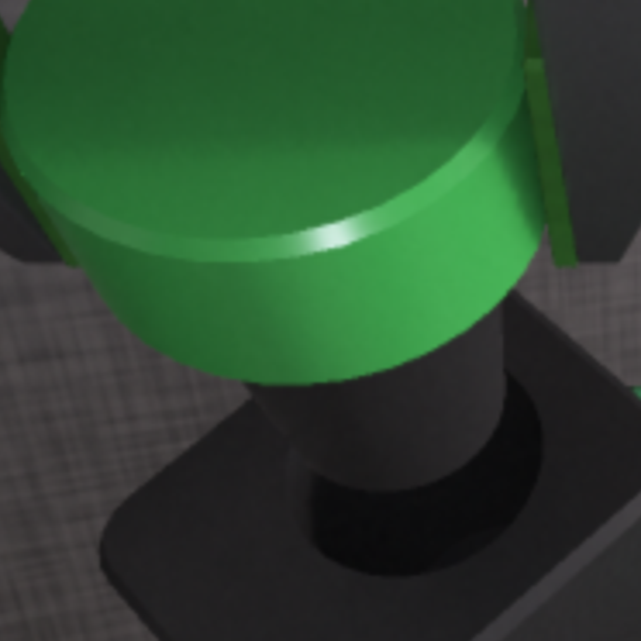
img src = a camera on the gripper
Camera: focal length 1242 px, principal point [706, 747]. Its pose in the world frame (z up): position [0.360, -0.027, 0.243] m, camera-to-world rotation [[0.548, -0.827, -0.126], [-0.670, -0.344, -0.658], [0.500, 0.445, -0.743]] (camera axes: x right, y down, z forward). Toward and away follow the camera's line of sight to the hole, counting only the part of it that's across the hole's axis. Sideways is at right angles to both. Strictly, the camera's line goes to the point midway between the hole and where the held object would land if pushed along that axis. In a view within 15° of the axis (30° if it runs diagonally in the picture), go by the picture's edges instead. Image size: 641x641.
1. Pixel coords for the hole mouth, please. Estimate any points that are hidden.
[413, 458]
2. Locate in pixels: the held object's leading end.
[393, 396]
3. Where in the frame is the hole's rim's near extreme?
[471, 556]
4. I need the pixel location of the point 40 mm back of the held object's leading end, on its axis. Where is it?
[263, 44]
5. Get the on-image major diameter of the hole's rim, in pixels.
265 px
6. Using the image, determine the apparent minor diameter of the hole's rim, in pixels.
218 px
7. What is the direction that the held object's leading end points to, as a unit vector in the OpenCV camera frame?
[0.00, 0.37, 0.93]
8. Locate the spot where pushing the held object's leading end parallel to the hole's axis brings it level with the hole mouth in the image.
[417, 438]
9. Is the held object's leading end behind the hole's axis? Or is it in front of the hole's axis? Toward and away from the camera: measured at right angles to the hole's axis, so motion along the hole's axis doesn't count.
Behind
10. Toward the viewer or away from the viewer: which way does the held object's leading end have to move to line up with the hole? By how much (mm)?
Toward, 2 mm
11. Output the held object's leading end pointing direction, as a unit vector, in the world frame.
[-0.42, -0.74, -0.52]
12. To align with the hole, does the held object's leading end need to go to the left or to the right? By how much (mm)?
Left, 1 mm
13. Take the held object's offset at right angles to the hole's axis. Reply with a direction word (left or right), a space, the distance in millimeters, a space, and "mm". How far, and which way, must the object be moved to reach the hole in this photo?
left 1 mm
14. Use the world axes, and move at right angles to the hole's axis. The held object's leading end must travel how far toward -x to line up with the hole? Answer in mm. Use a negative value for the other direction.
2
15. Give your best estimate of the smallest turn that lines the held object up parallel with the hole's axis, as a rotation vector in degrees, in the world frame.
[-3, -2, 5]
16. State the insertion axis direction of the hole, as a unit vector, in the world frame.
[-0.33, -0.80, -0.49]
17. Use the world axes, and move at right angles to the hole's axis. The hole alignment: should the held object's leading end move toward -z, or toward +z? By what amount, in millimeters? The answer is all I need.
+z, 1 mm
